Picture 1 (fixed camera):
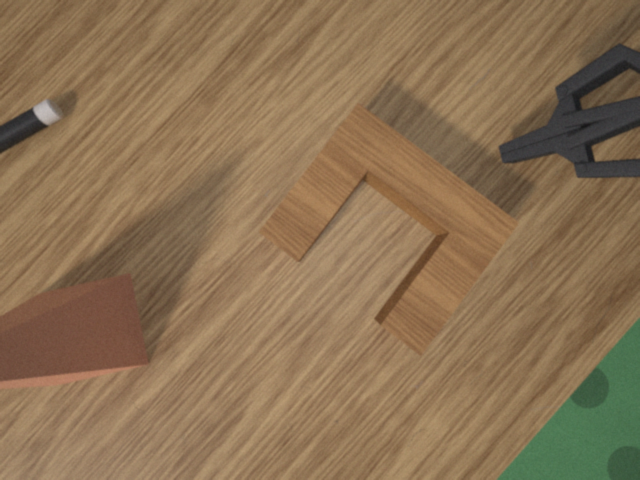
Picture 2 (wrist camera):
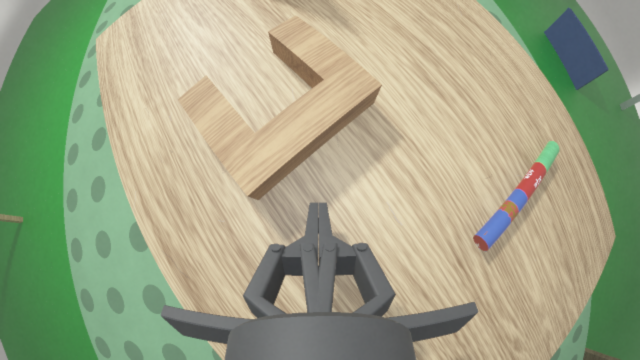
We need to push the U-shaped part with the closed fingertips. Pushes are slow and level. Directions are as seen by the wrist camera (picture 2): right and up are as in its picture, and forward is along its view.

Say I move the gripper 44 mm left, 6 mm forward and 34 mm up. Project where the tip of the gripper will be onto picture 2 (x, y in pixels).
(249, 158)

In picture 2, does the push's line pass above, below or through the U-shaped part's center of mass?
Below it

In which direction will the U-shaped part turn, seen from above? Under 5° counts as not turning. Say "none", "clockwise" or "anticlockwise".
clockwise
